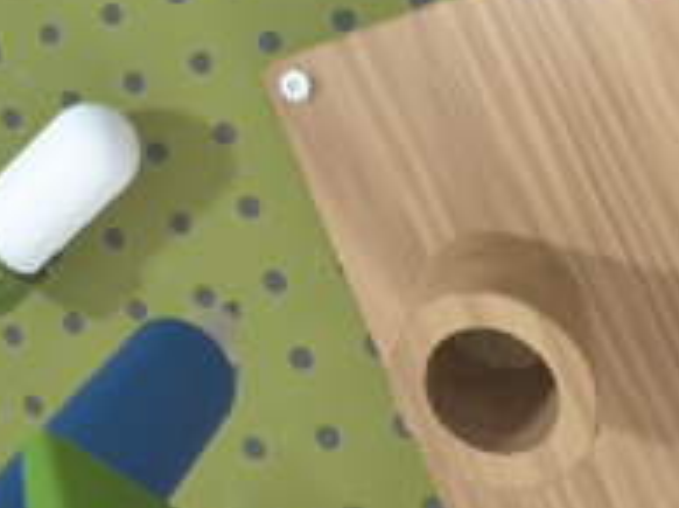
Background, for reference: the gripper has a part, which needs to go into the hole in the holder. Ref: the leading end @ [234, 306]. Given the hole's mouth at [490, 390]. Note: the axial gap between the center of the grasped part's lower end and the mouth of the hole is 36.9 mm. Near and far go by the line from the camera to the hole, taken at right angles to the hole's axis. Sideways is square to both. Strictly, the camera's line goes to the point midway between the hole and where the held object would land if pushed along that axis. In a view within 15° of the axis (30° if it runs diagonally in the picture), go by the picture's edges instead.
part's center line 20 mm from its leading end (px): [177, 376]
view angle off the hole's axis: 19°
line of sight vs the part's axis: 30°
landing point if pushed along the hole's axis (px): [291, 239]
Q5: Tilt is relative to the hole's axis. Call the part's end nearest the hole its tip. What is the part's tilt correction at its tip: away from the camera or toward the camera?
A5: The tip needs 8° away from the camera.
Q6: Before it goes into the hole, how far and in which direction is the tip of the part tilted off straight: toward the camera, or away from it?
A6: 8° toward the camera
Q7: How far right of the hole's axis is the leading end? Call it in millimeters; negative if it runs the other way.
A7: -31.4
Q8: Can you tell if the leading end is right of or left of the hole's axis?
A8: left
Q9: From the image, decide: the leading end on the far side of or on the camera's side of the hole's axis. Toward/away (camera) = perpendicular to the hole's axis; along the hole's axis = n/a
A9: camera's side
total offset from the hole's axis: 32.1 mm
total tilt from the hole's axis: 9°
